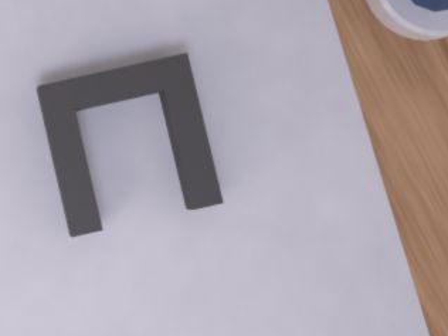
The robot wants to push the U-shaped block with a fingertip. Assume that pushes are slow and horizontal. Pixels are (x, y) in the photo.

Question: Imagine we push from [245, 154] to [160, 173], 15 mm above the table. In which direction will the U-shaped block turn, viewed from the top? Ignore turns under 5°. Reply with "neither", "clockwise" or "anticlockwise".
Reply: clockwise
